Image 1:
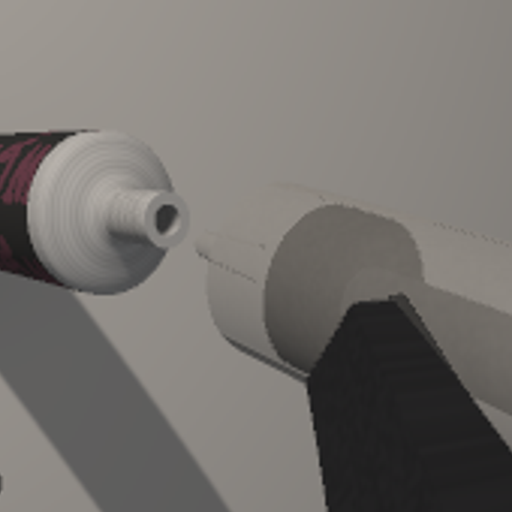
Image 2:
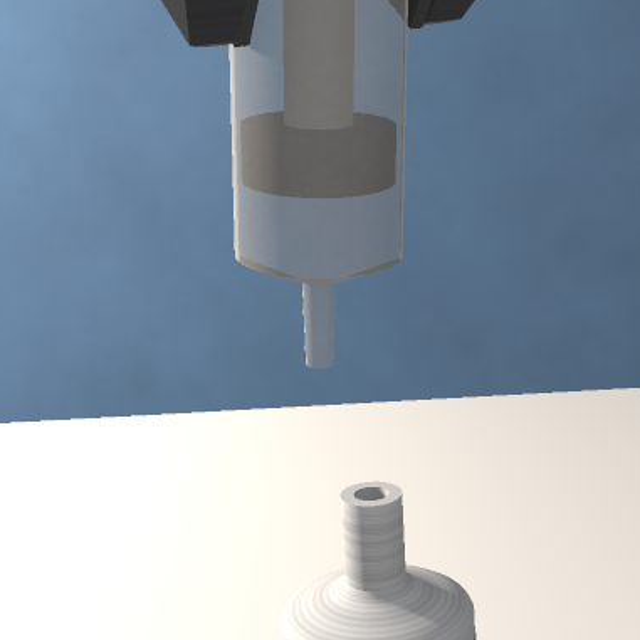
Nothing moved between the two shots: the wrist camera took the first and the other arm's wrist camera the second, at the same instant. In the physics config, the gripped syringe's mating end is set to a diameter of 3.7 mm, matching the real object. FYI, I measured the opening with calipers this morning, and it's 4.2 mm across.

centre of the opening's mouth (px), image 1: (167, 220)
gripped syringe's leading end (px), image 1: (205, 244)
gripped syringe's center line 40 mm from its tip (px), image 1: (470, 347)
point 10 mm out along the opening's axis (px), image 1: (211, 225)
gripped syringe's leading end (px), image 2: (319, 363)
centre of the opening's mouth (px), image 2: (371, 493)
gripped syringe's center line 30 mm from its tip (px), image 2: (318, 92)
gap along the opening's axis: 17.7 mm
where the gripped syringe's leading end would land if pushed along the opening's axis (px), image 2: (328, 511)
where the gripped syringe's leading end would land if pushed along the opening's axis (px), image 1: (125, 232)
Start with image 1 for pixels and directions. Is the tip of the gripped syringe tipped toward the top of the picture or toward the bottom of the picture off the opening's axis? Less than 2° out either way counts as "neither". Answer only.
up
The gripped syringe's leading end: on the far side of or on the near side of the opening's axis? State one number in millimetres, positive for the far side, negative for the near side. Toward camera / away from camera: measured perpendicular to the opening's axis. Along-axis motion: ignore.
-6.2
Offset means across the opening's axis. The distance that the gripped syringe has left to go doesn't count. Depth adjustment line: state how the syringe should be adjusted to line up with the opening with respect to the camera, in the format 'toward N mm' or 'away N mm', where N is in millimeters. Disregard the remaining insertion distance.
away 6.2 mm
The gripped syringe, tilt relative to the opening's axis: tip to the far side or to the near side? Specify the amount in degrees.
near side, 1°
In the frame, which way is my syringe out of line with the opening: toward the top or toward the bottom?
bottom
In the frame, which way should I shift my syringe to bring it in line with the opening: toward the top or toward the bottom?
top
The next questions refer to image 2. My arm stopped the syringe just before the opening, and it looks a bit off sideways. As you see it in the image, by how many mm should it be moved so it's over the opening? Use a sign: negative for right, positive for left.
-5.1 mm
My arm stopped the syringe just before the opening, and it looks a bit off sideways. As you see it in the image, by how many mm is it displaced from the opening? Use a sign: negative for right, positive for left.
+5.1 mm
